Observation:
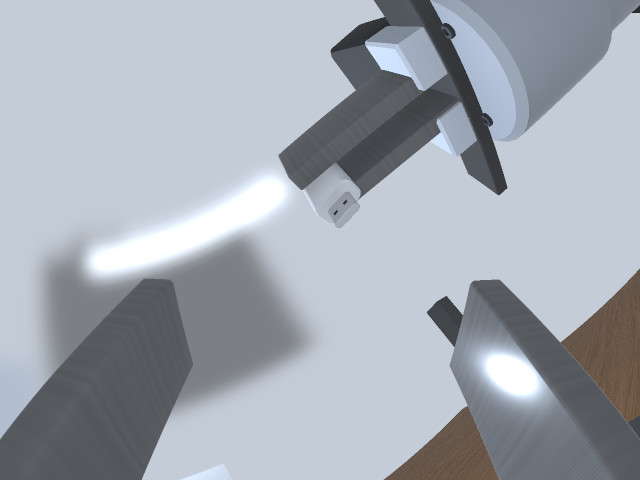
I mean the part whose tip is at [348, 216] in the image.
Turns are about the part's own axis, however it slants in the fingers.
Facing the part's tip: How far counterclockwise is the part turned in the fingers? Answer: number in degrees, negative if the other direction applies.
9.0
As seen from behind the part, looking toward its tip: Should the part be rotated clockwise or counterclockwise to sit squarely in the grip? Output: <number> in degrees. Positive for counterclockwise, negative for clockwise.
9.0
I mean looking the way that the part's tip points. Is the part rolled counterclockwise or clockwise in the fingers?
Clockwise
